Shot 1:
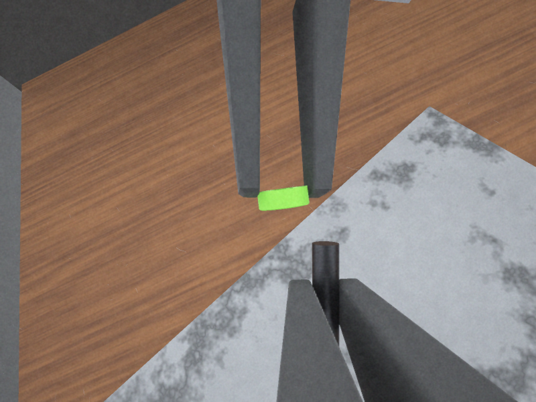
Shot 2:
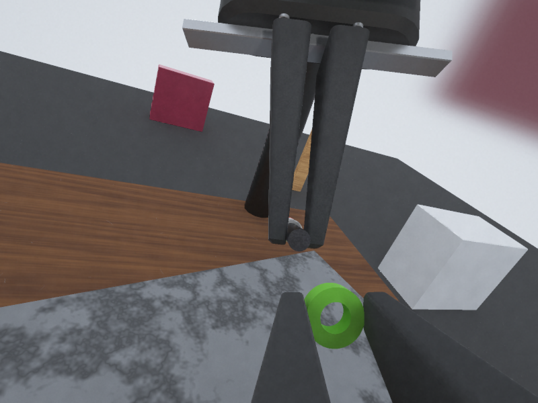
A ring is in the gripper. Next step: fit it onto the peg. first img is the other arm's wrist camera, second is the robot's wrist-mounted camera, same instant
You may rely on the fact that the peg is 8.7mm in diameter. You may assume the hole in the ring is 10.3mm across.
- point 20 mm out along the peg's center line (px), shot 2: (304, 246)

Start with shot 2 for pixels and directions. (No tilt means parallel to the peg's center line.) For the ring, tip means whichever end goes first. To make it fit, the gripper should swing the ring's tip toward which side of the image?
Right

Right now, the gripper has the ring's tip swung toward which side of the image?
Left
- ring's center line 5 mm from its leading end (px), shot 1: (282, 194)
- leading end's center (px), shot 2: (329, 311)
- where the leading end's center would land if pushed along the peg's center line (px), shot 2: (323, 301)
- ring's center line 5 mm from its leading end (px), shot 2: (333, 315)
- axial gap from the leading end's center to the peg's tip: 10.9 mm
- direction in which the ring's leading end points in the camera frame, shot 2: [-0.11, 0.03, 0.99]

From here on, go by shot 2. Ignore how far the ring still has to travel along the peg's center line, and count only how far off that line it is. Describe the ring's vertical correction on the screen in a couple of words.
Move it up

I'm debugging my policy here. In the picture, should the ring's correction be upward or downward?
Upward
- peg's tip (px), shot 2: (299, 240)

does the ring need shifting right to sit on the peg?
no

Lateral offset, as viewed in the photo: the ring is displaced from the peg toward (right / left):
Right
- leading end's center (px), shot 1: (284, 206)
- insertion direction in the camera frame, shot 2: [0.02, 0.03, 1.00]
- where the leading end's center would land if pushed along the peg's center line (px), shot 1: (284, 234)
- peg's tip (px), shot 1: (325, 243)
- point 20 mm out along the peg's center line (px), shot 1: (325, 182)
